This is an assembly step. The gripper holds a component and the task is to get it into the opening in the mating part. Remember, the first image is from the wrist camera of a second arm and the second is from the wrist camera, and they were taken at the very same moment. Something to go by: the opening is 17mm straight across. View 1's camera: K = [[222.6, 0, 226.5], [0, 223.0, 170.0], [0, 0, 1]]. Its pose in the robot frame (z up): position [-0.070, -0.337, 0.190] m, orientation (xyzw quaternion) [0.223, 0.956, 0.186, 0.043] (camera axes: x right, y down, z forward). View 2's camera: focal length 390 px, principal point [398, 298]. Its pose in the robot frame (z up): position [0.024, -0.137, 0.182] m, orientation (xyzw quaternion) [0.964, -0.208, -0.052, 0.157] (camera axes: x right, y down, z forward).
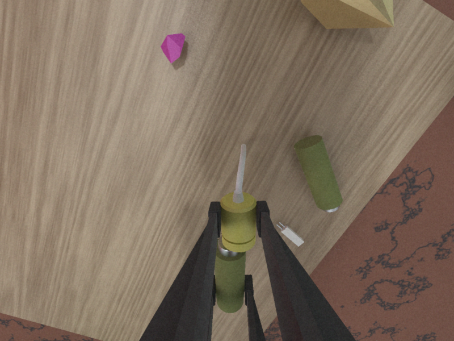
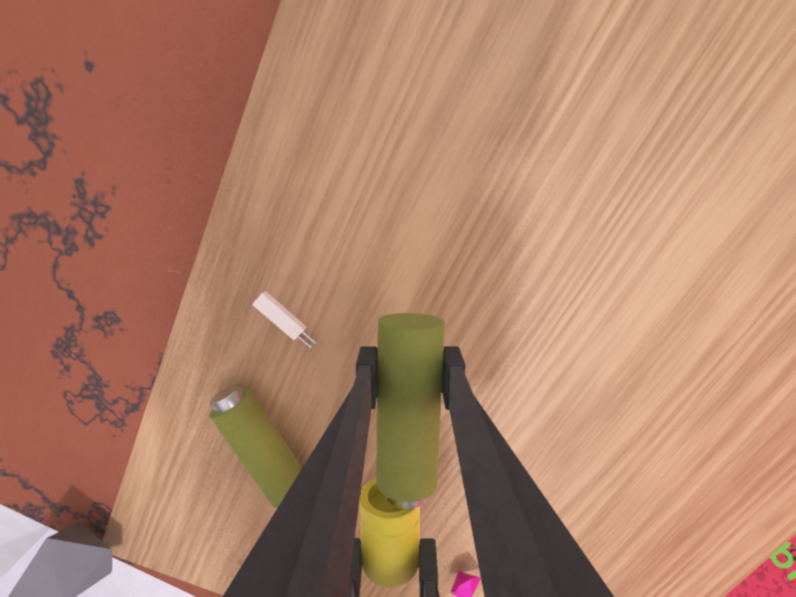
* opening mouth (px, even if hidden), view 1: [238, 240]
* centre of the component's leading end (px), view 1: [229, 241]
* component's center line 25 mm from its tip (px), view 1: [229, 265]
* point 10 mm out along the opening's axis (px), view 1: [238, 250]
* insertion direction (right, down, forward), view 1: [-0.03, -0.90, -0.43]
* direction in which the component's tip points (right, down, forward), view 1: [-0.01, -0.87, -0.50]
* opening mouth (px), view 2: [390, 494]
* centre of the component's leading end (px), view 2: [406, 494]
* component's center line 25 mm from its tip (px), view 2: [407, 434]
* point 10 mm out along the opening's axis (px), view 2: [389, 472]
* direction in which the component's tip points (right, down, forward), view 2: [-0.02, 0.98, 0.19]
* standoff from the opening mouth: 0.8 mm
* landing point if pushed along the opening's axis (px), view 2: [406, 496]
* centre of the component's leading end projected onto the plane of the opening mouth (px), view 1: [229, 240]

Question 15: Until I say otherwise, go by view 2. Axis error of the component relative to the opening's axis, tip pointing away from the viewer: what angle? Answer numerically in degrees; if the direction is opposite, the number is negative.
-4.2

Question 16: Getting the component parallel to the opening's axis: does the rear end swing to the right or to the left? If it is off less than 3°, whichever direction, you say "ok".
ok

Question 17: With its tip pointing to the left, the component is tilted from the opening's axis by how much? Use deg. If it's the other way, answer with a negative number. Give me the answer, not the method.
1.4

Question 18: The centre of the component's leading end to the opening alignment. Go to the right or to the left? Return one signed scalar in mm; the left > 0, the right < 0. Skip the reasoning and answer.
6.2

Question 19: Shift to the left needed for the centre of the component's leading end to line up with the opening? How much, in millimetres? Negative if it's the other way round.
6.2

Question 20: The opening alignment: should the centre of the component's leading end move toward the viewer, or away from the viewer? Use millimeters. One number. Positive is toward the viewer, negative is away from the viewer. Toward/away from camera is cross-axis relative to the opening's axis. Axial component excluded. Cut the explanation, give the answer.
-0.6

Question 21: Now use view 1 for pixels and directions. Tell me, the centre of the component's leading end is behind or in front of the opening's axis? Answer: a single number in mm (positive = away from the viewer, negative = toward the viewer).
-0.5

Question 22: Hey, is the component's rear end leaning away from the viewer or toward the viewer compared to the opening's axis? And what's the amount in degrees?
away, 4.2°

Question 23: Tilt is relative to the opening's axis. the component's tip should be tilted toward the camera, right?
no
